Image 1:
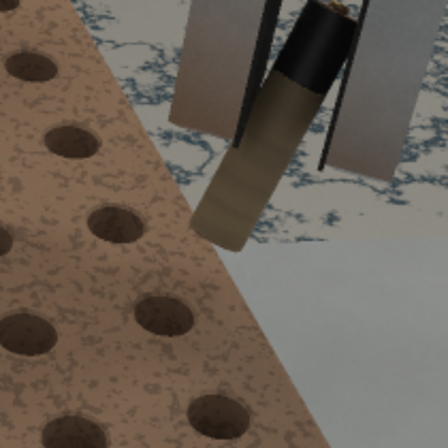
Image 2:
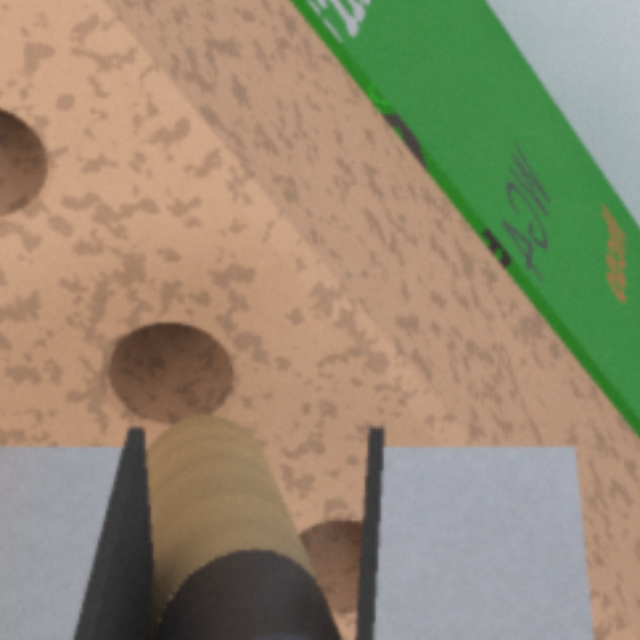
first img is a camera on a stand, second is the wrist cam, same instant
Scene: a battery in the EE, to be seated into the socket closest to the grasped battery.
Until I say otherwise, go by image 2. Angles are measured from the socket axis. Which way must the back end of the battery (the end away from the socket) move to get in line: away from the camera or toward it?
Away from the camera
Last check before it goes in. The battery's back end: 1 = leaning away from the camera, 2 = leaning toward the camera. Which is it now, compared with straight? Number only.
2
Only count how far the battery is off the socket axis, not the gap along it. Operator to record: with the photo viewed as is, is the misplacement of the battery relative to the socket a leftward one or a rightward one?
Rightward
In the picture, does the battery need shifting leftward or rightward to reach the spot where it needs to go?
It needs shifting leftward.
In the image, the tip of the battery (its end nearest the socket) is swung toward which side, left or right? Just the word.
left
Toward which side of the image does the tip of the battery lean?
Left
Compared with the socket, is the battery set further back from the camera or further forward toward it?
Further forward
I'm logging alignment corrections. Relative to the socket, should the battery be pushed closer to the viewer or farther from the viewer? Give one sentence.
It should be pushed farther from the viewer.
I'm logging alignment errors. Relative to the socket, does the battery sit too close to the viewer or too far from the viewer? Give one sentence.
It sits too close to the viewer.
